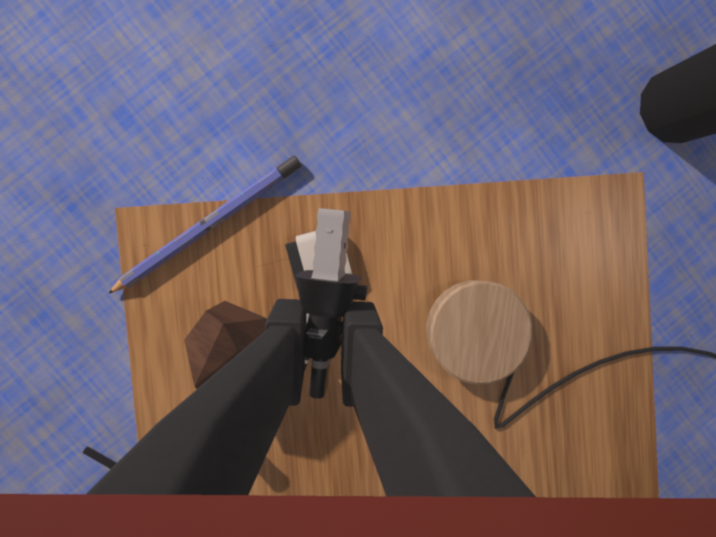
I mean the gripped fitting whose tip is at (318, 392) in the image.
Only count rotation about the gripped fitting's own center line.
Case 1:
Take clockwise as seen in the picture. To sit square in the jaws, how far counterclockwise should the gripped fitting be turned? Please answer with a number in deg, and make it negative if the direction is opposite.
10
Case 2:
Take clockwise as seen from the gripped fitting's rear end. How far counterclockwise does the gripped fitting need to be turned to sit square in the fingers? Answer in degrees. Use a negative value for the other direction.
10
